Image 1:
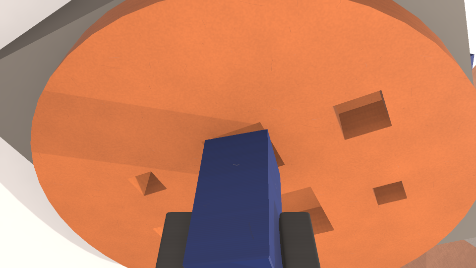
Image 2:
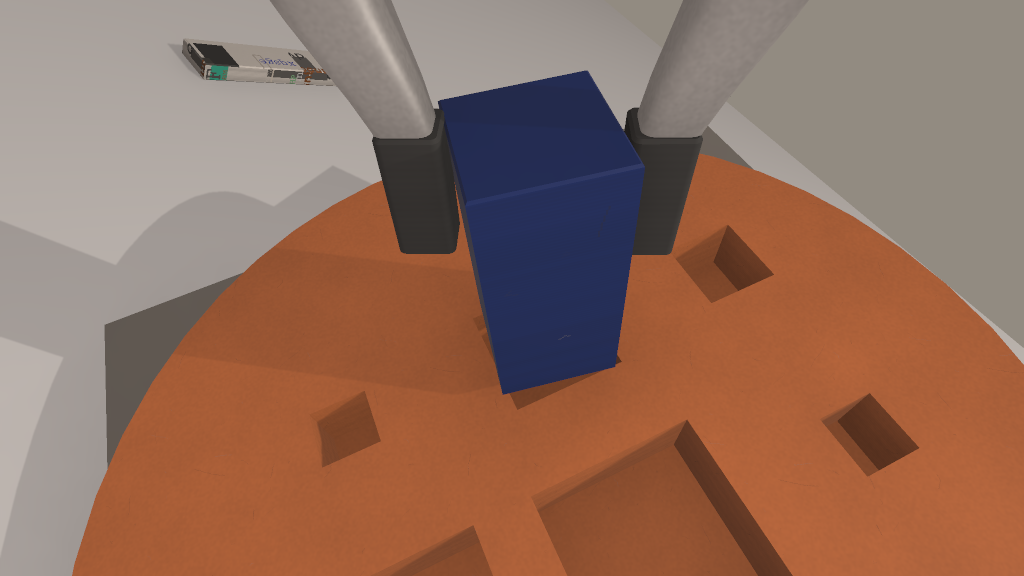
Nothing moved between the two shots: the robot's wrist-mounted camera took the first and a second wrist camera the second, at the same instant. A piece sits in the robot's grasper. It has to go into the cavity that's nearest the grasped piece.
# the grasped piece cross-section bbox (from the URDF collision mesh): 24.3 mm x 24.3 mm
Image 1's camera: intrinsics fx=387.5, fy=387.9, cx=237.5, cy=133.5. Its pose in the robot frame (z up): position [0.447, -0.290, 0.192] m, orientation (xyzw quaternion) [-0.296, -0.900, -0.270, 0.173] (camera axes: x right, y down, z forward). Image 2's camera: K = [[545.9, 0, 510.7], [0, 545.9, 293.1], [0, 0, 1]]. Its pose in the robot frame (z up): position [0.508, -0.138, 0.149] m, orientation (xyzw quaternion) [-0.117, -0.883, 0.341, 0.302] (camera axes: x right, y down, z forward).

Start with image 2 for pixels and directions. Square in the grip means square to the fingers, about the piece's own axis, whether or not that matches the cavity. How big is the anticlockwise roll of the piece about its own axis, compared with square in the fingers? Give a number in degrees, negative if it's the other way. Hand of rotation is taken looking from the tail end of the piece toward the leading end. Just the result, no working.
15
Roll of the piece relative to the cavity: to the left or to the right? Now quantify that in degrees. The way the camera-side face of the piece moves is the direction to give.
11 degrees left
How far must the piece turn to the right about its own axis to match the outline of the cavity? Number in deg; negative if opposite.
11
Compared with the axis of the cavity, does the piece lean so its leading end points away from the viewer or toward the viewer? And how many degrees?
3 degrees toward
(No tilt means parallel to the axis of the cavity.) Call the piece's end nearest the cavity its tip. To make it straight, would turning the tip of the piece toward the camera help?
No
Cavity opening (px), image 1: (244, 153)
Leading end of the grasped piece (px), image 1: (243, 157)
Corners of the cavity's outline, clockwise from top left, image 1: (201, 141), (260, 121), (285, 164), (230, 180)
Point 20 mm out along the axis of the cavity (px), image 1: (242, 192)
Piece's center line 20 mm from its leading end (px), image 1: (241, 195)
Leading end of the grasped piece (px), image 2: (544, 334)
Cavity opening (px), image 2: (544, 339)
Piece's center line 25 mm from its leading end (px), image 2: (540, 261)
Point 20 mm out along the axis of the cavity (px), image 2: (542, 289)
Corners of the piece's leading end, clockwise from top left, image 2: (480, 304), (580, 281), (615, 367), (502, 395)
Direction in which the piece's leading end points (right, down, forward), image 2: [0.08, 0.60, 0.80]
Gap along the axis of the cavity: 2.1 mm
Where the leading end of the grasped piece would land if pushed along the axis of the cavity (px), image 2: (544, 339)
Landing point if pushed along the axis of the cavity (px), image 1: (243, 153)
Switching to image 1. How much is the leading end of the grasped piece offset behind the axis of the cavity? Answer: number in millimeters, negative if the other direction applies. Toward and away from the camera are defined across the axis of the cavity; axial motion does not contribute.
0.0
